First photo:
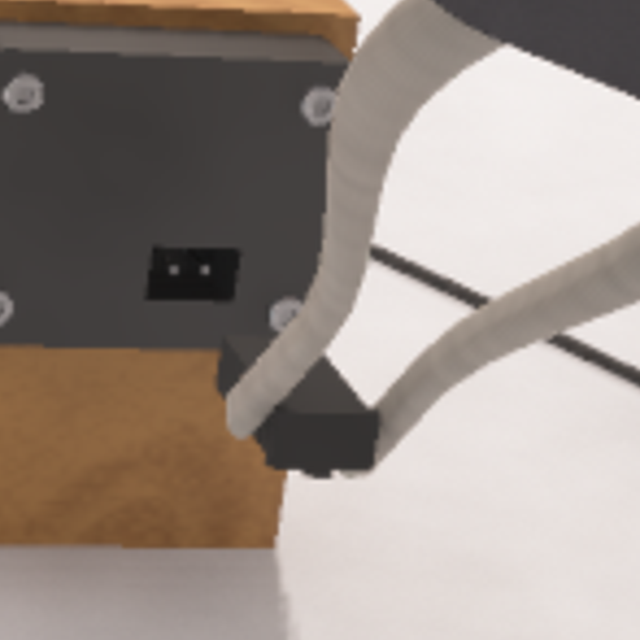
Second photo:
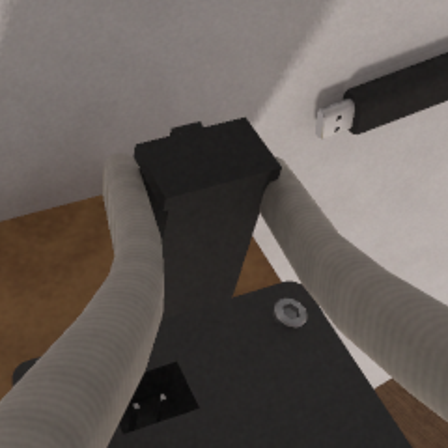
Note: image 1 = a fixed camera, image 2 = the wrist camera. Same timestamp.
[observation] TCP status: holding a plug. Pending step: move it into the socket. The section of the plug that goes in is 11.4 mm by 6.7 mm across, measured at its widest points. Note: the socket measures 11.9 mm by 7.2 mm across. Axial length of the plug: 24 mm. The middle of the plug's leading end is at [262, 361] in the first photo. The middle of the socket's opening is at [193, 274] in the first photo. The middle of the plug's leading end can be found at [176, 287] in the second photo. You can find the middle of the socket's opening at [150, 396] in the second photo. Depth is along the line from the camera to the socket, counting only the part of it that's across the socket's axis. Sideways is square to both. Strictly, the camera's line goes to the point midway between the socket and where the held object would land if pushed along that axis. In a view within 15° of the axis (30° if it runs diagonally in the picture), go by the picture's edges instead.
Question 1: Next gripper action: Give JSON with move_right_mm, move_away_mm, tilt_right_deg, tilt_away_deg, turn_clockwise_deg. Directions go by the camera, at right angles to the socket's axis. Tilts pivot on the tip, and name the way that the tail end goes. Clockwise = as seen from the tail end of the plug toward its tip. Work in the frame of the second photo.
{"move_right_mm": 0.1, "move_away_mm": 0.0, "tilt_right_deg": 0, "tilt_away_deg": 0, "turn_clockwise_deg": 0}
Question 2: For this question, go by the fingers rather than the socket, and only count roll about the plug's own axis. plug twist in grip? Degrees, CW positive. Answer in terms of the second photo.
-19°
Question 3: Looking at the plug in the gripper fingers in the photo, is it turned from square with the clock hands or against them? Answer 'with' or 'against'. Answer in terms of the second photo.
against
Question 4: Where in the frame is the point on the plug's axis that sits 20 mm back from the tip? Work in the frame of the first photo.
[313, 426]
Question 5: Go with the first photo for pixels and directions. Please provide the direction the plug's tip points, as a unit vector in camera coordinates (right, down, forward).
[-0.30, -0.32, 0.90]
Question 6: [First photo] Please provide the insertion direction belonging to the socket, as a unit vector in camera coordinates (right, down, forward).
[-0.30, -0.32, 0.90]
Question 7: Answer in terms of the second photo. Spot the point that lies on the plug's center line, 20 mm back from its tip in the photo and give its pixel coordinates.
[201, 183]
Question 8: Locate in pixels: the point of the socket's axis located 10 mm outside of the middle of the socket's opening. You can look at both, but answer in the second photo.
[159, 362]
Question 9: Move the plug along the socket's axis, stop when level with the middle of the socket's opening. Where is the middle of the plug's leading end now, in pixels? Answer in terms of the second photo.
[150, 396]
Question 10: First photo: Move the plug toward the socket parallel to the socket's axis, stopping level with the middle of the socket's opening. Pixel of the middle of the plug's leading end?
[193, 274]
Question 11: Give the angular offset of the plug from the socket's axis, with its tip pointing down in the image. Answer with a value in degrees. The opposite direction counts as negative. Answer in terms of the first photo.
0
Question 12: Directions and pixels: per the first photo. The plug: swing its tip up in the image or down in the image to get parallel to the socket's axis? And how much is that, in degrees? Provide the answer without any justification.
0°
